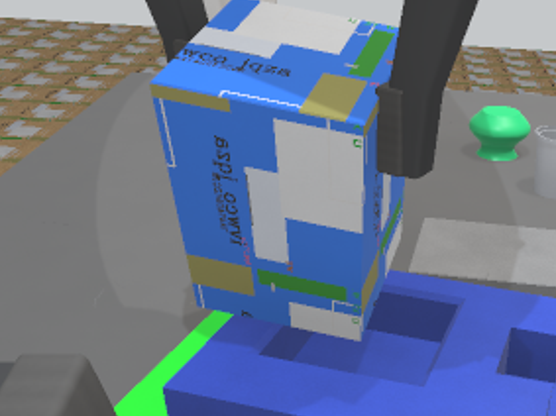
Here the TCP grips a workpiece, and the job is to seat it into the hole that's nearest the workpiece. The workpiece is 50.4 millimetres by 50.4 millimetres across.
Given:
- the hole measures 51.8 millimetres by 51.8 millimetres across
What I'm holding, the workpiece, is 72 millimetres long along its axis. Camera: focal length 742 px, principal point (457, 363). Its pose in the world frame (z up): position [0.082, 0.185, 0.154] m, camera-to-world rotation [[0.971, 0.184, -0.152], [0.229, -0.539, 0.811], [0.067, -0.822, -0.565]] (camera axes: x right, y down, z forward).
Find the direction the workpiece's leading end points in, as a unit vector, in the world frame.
[-0.10, 0.22, -0.97]
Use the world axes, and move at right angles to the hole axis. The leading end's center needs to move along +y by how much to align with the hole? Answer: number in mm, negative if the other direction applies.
0.8
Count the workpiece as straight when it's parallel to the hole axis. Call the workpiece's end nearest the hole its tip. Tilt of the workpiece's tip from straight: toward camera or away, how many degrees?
Away, 14°
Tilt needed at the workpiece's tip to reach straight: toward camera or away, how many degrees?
Toward, 14°
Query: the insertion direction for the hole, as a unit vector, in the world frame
[0.00, 0.00, -1.00]
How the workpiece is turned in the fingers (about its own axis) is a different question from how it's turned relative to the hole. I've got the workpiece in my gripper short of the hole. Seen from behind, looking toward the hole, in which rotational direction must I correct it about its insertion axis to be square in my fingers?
Clockwise
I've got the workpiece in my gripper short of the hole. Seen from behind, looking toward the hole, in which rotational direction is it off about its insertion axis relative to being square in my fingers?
Counter-clockwise
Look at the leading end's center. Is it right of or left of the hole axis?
left
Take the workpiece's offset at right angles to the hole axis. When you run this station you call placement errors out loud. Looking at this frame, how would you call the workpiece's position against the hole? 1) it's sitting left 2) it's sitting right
1
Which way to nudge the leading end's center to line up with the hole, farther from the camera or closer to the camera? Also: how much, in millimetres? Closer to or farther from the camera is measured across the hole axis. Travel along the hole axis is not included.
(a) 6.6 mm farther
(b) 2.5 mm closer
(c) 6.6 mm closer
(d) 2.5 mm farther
c
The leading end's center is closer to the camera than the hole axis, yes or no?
no
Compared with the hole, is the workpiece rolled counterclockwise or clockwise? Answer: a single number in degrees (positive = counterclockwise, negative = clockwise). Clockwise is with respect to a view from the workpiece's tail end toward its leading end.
4
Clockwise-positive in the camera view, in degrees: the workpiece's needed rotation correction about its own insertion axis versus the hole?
4°
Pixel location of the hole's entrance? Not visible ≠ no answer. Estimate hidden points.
(365, 323)
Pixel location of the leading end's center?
(305, 271)
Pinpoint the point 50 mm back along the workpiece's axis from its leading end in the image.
(297, 132)
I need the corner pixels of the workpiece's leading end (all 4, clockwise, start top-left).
(258, 209), (400, 238), (360, 342), (197, 307)
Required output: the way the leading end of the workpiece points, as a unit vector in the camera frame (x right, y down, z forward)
[-0.11, 0.66, 0.74]
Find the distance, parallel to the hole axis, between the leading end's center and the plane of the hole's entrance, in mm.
16.2 mm
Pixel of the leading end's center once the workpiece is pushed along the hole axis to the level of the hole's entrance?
(308, 314)
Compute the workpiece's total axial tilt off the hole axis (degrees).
14 degrees
